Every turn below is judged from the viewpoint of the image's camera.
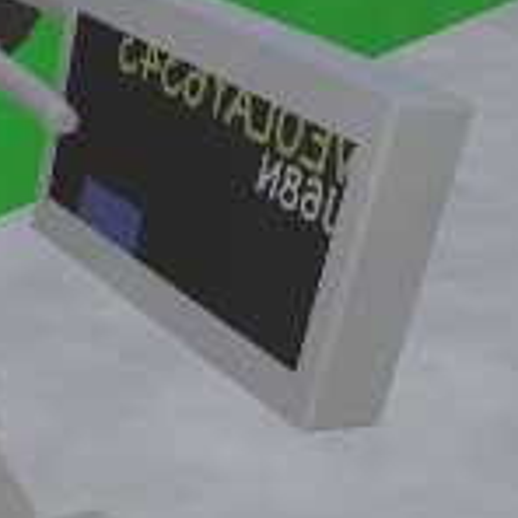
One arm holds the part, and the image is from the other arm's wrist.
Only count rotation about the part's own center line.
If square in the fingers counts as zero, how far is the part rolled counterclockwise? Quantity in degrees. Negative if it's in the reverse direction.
-6
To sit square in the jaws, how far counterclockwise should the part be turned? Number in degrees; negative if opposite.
6
